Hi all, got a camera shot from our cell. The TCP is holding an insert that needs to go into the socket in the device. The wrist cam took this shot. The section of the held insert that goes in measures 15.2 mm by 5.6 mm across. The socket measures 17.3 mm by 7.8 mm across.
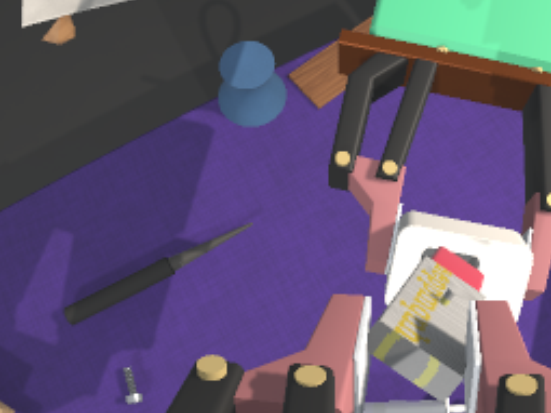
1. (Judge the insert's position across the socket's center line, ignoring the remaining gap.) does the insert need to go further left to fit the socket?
yes

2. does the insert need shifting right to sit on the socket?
no

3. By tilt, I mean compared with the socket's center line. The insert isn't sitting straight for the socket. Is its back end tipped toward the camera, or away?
Toward

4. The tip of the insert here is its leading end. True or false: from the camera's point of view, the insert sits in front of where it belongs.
True

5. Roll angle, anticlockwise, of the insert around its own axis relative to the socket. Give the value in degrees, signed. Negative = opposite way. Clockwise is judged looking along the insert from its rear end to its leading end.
-21

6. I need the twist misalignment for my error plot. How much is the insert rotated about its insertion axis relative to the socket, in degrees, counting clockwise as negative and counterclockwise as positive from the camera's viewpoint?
-21°

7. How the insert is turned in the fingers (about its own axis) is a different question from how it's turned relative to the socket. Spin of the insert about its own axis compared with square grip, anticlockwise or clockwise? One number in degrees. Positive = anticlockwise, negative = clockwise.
-31

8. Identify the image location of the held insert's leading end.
(457, 267)

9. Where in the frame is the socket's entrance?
(449, 264)

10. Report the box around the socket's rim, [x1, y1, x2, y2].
[419, 247, 479, 280]

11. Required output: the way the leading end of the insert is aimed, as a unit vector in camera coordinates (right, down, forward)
[0.21, -0.03, 0.98]

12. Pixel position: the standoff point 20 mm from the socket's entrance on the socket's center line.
(454, 287)

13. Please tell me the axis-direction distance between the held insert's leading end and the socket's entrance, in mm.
13 mm

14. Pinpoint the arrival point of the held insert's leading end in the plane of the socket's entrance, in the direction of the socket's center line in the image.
(454, 253)

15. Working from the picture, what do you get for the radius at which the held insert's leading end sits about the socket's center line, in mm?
3 mm
